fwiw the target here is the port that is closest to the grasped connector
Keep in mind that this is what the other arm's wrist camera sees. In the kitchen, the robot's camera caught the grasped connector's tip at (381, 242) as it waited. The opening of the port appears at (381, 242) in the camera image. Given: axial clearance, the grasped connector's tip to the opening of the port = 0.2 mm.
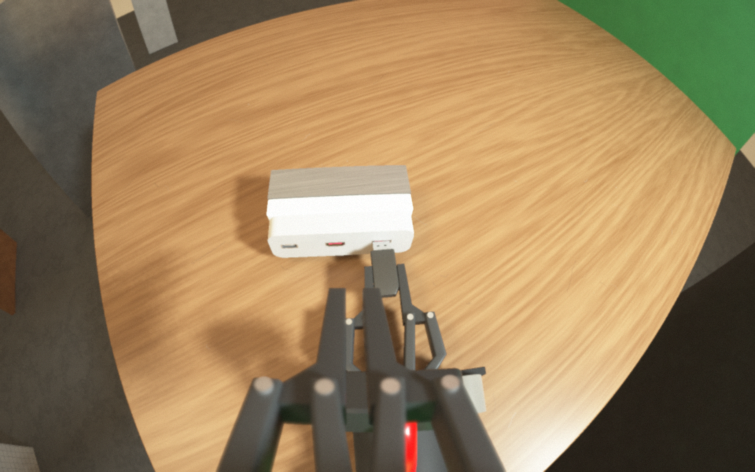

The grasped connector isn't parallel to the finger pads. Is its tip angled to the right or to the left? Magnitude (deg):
Left, 1 degree
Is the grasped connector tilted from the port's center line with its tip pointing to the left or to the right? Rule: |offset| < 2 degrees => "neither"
neither
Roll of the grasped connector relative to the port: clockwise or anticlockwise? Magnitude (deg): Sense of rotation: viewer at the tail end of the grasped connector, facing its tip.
Can't tell exactly from this view: probably between 7 degrees clockwise and 22 degrees anticlockwise. A closer look or another angle would help.
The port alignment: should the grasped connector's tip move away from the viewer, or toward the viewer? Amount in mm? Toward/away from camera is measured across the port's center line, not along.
0 mm
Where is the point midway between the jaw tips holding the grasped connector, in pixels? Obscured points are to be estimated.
(384, 267)
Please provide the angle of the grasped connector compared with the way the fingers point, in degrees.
1 degree
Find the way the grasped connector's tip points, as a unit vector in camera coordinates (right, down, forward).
[-0.10, -0.86, 0.50]
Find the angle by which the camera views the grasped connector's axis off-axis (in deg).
61 degrees
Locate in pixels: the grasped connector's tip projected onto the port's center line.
(381, 242)
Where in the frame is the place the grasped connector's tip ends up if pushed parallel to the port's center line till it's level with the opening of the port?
(381, 242)
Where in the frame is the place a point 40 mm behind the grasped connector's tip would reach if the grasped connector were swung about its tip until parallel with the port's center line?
(385, 286)
